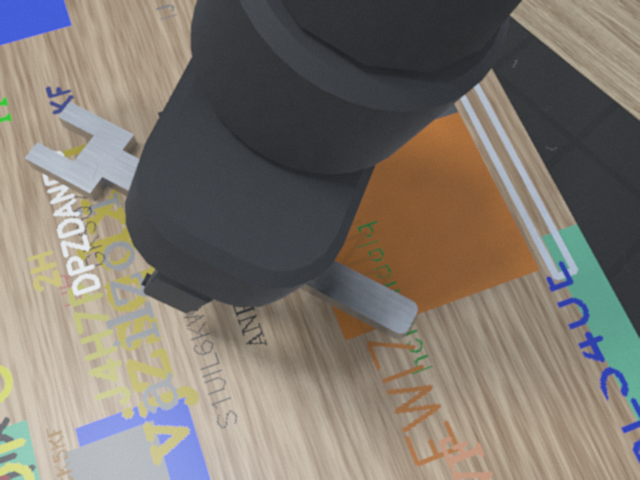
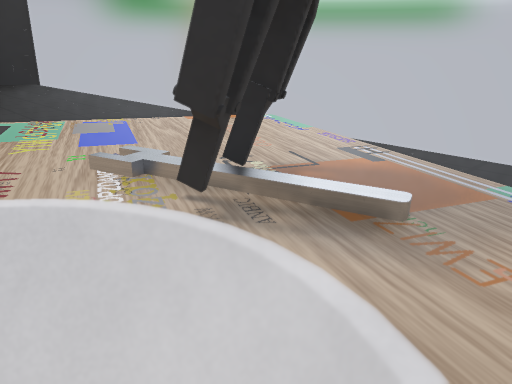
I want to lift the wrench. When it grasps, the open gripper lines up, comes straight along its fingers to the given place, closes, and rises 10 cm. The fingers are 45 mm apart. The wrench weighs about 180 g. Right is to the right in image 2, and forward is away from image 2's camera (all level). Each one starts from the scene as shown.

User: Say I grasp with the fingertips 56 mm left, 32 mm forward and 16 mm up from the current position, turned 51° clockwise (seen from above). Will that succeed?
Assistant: No

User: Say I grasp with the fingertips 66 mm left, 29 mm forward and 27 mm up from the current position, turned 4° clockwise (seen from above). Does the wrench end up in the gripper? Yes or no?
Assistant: No

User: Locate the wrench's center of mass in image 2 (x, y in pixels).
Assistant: (218, 174)

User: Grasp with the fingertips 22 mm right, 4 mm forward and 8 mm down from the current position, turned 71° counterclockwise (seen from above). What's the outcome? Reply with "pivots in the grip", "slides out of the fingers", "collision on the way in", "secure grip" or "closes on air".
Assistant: collision on the way in

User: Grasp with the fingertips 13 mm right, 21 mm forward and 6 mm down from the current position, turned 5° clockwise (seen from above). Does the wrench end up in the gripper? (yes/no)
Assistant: no

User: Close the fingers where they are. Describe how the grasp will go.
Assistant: It's held firmly, and lifts cleanly.
